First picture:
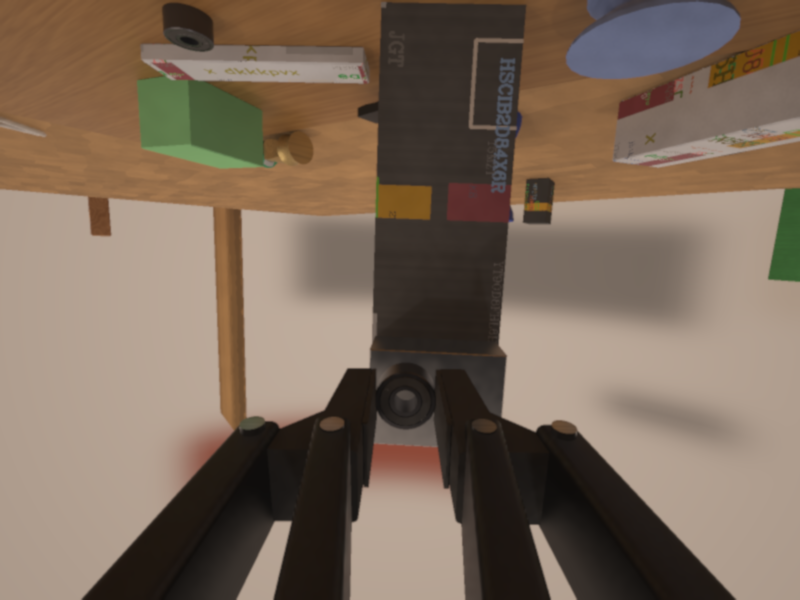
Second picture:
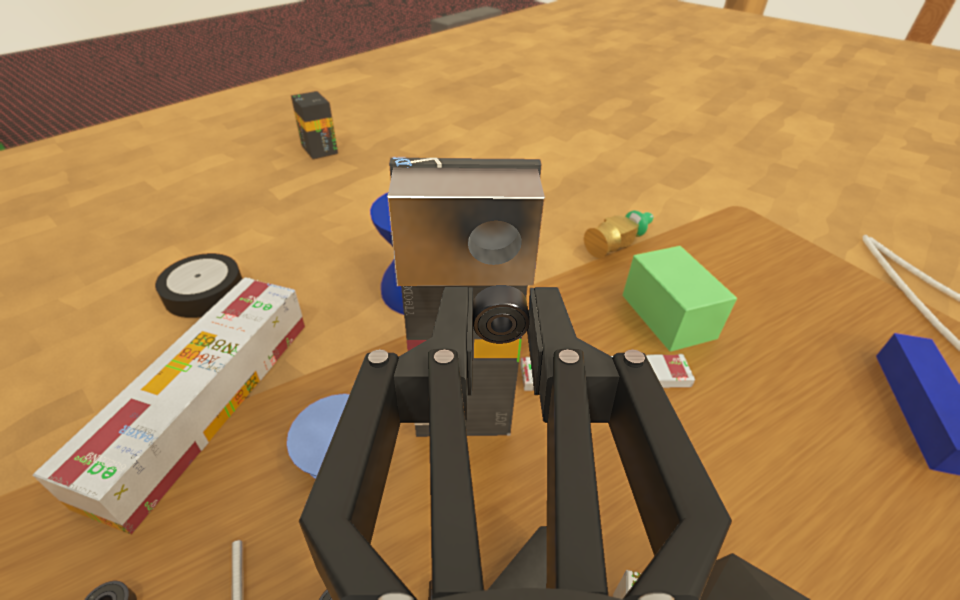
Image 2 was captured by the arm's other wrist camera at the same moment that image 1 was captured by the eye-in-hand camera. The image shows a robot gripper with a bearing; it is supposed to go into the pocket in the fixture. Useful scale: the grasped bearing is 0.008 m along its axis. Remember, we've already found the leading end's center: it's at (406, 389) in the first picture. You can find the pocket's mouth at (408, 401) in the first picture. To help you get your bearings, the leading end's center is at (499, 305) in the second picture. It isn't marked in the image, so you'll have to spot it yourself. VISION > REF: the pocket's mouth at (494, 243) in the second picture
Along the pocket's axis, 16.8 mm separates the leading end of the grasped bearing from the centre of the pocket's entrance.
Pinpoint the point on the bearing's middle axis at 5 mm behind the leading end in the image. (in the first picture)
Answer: (405, 396)
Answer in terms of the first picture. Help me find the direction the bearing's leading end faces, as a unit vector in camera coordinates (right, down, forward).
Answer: [0.04, -0.15, 0.99]
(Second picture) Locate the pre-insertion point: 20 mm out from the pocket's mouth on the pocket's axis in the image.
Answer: (498, 285)
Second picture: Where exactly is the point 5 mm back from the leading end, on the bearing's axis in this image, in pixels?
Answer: (500, 317)
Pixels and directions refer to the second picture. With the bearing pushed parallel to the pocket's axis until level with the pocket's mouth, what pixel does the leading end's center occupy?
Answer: (496, 270)
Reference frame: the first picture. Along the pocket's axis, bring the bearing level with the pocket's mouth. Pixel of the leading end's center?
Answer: (407, 370)
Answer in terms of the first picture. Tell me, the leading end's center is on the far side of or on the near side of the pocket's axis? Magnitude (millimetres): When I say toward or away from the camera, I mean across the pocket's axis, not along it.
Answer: Near side, 11 mm
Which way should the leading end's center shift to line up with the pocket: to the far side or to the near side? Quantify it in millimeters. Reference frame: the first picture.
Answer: Far side, 11 mm
